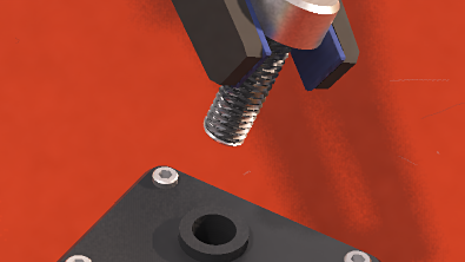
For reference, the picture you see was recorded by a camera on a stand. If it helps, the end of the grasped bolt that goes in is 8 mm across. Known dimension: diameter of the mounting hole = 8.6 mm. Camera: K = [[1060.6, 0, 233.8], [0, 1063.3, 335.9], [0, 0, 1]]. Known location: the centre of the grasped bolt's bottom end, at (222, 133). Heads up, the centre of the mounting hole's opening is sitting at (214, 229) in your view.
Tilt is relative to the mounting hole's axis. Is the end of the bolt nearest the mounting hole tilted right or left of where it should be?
left
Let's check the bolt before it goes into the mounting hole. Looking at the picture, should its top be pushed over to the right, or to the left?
Left
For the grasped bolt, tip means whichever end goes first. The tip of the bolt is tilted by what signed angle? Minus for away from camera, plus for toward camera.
+8°
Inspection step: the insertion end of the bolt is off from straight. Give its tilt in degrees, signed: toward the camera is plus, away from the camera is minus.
8°
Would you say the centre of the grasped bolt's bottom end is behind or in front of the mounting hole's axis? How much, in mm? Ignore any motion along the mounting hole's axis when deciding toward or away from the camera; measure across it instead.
Behind, 0.1 mm
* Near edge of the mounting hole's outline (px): (212, 245)
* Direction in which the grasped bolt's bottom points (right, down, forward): [-0.41, 0.68, 0.61]
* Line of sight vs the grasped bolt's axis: 61 degrees
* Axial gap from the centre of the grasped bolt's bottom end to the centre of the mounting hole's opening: 22.9 mm
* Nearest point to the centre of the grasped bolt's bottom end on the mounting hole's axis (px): (222, 133)
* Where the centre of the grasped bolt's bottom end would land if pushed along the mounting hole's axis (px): (214, 229)
